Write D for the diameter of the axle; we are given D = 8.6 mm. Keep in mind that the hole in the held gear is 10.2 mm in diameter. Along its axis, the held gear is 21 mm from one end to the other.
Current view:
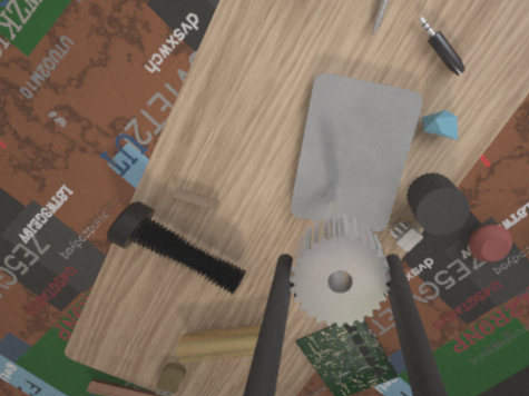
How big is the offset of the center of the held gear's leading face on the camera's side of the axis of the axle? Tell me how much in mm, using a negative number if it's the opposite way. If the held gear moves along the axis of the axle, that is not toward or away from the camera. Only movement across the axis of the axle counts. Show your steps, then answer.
Leading end at [338, 255], axle at [334, 207]
Gap along the axis ≈ 45.3 mm
Pushed straight on, it lands at [336, 210]
Its miss has a component of 3.1 px away from the camera
Scale that way ≈ 1.48 px/mm
Offset = 3.1 / 1.48 = 2.1 mm
So: -2.1

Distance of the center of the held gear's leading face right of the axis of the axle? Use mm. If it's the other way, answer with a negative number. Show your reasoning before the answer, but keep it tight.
Leading end at [338, 255], axle at [334, 207]
Gap along the axis ≈ 45.3 mm
Pushed straight on, it lands at [336, 210]
Its miss has a component of 1.9 px right
Scale that way ≈ 1.64 px/mm
Offset = 1.9 / 1.64 = 1.2 mm
So: 1.2

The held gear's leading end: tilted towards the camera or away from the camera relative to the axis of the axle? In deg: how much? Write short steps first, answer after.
Leading end at [338, 255]
20 mm back along its center line: [340, 280]
If it were straight, that would be at [339, 285]
The difference has a component of 5.0 px towards the camera
At about 2.03 px/mm, that's 5.0 / 2.03 = 2.5 mm
Its rear end leans asin(2.5 / 20) = 7° that way, so its leading end points away from the camera
So: away, 7°
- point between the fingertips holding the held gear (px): [338, 266]
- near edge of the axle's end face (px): [334, 200]
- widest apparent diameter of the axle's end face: 14 px
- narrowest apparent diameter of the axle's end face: 13 px
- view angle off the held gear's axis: 28°
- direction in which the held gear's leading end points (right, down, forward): [-0.01, -0.17, 0.99]
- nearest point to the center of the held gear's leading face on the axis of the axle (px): [335, 252]
